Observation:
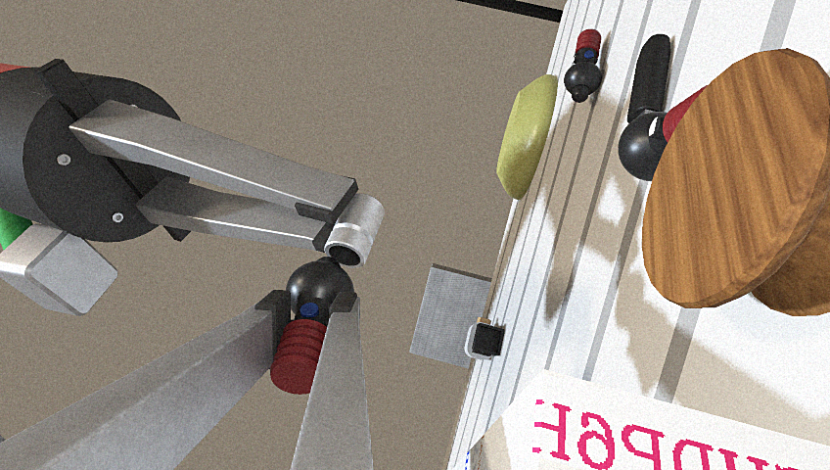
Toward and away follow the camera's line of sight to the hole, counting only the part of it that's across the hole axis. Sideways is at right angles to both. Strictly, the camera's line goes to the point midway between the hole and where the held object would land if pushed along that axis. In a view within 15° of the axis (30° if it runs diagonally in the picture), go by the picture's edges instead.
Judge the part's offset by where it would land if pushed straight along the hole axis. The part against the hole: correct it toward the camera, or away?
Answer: toward the camera
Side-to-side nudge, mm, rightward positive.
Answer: 3.7 mm
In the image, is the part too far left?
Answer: Yes
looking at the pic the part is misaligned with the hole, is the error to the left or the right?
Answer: to the left
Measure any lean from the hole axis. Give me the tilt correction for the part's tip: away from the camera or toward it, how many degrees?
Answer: Toward the camera, 21°
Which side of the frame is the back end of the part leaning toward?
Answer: Right
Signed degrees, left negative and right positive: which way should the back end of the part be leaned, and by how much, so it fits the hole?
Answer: -6°
